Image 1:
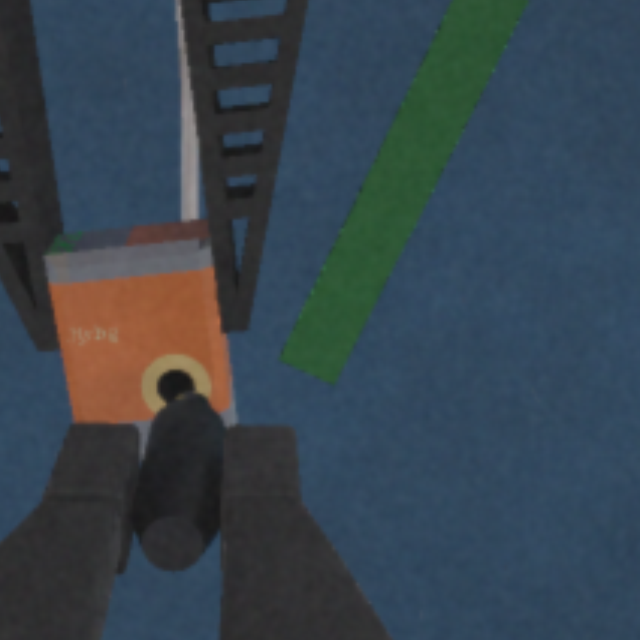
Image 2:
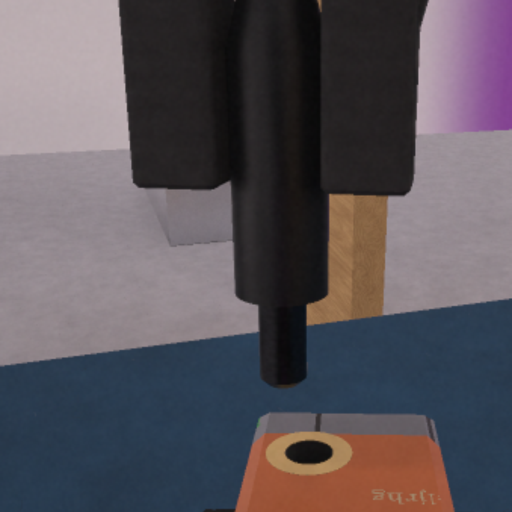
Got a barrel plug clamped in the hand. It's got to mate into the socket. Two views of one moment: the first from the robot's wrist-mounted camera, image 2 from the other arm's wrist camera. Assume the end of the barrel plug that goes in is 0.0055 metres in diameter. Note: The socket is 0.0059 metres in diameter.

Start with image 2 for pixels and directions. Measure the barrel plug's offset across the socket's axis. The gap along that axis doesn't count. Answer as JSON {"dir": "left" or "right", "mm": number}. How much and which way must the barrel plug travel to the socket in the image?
{"dir": "right", "mm": 2.9}

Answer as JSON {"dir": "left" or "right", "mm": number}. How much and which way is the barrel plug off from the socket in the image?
{"dir": "left", "mm": 2.9}
